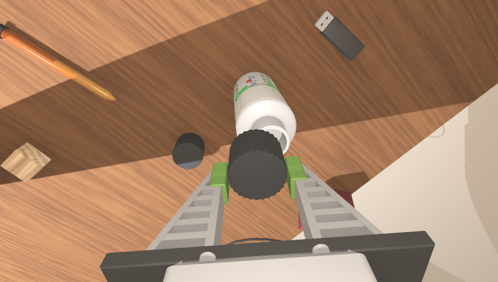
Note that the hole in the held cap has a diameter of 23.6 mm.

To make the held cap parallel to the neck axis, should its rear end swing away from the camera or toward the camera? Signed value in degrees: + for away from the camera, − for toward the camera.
-1.6

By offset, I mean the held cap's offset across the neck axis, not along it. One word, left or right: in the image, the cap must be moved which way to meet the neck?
right

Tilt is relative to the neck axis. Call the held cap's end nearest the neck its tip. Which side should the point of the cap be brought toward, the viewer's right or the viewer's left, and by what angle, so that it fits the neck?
The viewer's left, 3.4°

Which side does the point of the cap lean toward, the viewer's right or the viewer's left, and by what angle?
The viewer's right, 3.4°
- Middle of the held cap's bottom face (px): (255, 152)
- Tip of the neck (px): (271, 143)
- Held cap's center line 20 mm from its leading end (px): (257, 172)
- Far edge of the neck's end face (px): (275, 158)
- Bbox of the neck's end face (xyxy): [253, 126, 289, 159]
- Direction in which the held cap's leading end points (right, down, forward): [-0.01, -0.48, 0.88]
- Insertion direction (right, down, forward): [-0.06, -0.44, 0.89]
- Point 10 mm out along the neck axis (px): (273, 151)
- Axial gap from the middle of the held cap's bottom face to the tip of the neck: 8 mm
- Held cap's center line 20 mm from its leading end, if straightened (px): (259, 171)
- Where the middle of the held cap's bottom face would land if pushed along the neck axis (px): (254, 146)
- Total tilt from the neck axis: 3.7°
